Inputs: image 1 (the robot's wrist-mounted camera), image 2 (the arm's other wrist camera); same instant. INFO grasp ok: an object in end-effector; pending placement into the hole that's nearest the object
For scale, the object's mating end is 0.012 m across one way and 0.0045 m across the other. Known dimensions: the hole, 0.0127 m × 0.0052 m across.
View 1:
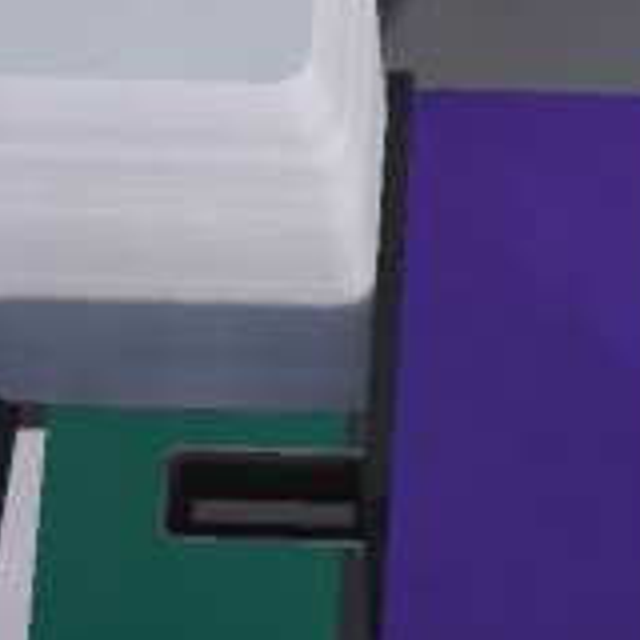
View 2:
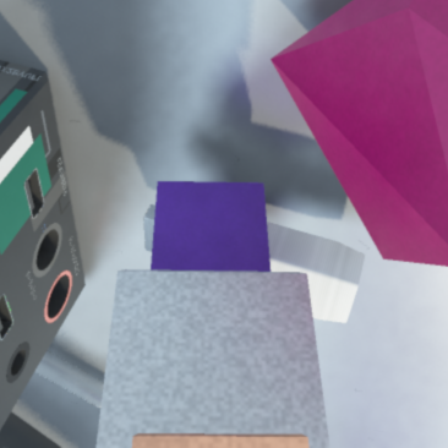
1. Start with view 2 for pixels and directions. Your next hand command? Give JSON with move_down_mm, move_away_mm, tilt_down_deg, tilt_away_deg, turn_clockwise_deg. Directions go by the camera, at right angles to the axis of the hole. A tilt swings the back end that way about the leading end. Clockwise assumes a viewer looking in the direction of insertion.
{"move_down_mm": 0.1, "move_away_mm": 0.2, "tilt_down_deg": 0, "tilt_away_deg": 0, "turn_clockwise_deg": 0}
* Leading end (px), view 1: (221, 368)
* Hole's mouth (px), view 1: (273, 495)
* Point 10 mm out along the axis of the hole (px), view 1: (259, 458)
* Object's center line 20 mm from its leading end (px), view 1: (172, 240)
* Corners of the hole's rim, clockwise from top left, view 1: (169, 449), (381, 456), (378, 541), (163, 535)
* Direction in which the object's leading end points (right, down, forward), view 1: [-0.01, 0.30, 0.95]
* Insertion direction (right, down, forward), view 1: [-0.01, 0.30, 0.95]
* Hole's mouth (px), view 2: (34, 194)
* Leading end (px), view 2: (147, 227)
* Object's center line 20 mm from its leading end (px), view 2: (229, 251)
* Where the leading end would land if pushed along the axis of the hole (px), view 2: (34, 193)
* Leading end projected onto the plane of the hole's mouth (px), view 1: (270, 496)
